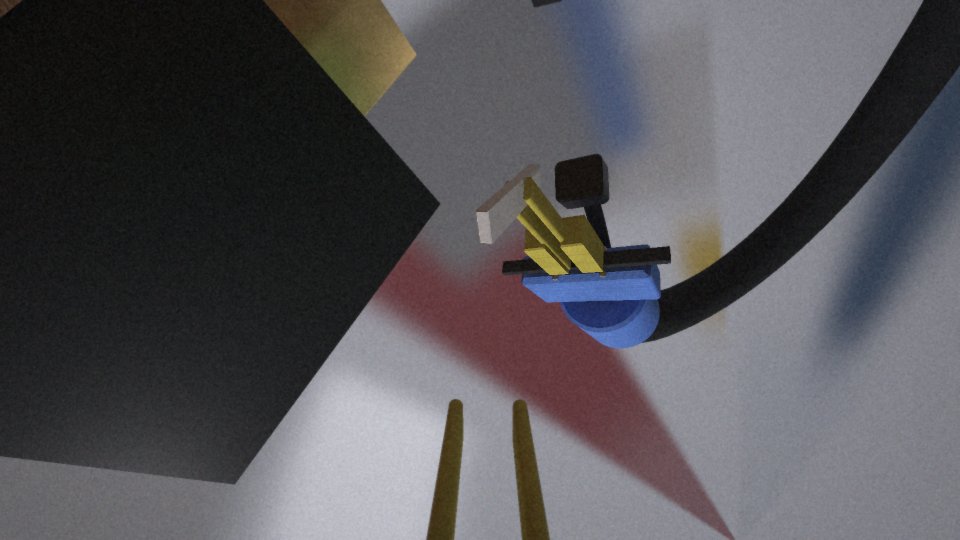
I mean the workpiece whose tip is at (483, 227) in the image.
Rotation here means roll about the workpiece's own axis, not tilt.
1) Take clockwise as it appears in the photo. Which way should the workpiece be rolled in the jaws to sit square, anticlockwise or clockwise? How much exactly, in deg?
anticlockwise, 12 degrees
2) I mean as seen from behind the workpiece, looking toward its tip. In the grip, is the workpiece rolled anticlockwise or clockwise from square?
anticlockwise
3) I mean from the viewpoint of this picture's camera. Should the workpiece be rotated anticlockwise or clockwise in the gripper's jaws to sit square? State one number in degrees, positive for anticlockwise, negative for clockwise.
12
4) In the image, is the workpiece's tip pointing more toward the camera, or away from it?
toward
